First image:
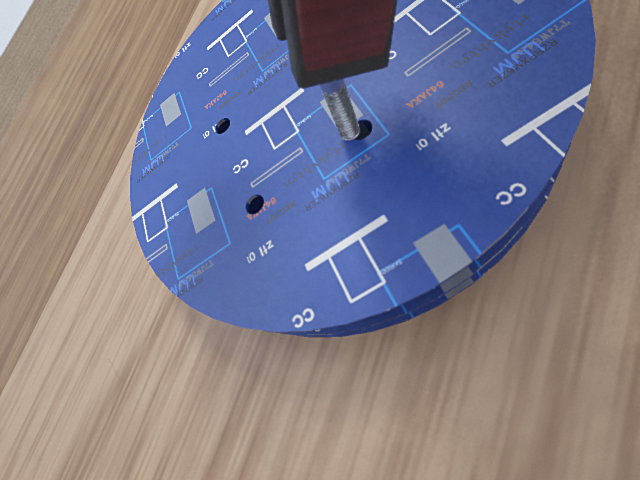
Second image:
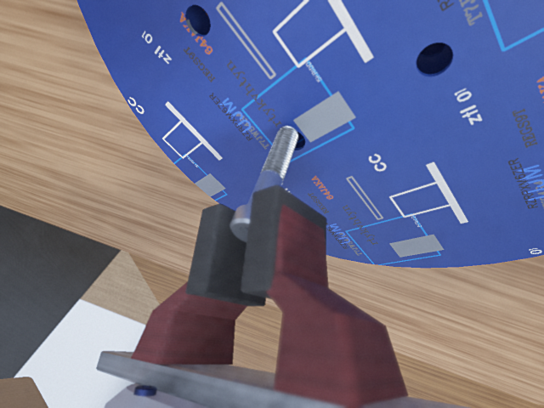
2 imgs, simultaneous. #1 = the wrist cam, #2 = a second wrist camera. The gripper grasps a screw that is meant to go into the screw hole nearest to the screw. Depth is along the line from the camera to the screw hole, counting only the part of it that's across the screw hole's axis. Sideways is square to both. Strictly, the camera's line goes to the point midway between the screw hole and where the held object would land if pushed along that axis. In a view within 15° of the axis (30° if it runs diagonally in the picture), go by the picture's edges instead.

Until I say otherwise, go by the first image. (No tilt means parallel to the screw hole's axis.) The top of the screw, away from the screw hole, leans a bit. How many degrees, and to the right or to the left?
6° to the right
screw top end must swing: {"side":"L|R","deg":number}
{"side":"L","deg":6}
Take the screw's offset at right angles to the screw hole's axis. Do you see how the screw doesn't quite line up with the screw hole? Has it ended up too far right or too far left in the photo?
It's ended up too far left.
